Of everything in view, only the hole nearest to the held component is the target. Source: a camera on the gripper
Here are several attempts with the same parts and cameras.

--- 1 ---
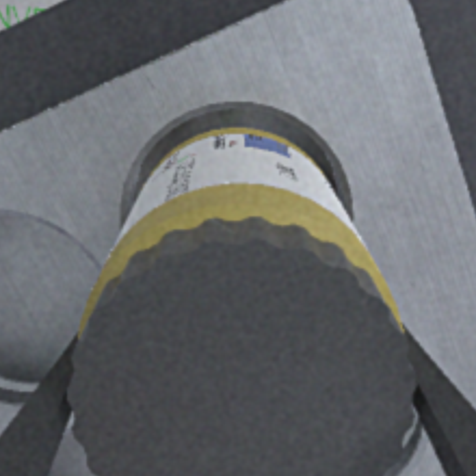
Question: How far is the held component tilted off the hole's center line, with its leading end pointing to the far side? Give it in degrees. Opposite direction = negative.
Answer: 0
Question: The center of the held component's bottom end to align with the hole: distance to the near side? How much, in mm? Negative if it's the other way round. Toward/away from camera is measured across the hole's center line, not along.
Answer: 0
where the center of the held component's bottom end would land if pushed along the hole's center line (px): (236, 222)
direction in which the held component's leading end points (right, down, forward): [0.00, -0.38, 0.92]

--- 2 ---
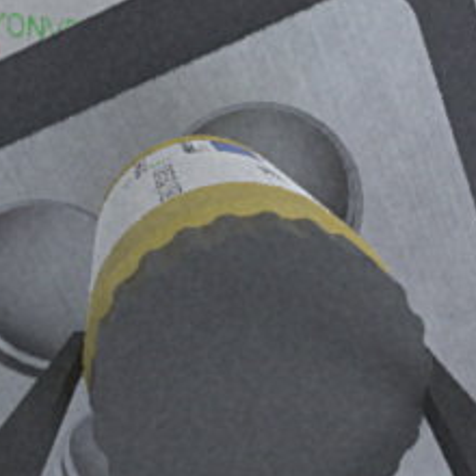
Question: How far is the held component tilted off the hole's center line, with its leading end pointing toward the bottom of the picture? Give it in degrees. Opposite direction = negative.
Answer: 1
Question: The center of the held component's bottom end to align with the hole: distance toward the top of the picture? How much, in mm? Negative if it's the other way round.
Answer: 0
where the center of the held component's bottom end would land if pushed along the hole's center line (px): (202, 211)
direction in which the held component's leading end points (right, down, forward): [-0.14, -0.35, 0.93]

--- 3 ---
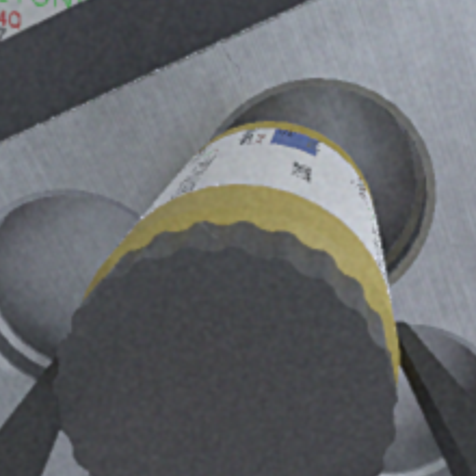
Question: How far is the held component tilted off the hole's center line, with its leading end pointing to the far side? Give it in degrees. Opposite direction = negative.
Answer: 0
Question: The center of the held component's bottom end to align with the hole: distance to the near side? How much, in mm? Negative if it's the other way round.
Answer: 2
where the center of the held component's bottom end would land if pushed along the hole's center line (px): (271, 220)
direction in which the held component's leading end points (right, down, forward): [0.13, -0.40, 0.91]

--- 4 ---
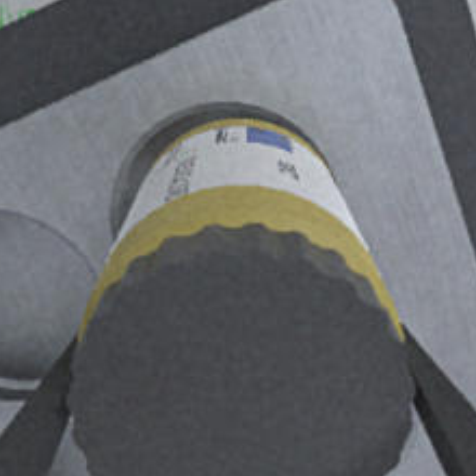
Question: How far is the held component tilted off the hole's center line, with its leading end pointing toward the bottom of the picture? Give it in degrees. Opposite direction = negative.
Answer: -2
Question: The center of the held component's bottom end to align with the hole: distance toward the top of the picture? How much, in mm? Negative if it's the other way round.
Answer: -3
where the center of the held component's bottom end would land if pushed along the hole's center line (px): (238, 211)
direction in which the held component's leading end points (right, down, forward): [0.01, -0.41, 0.91]
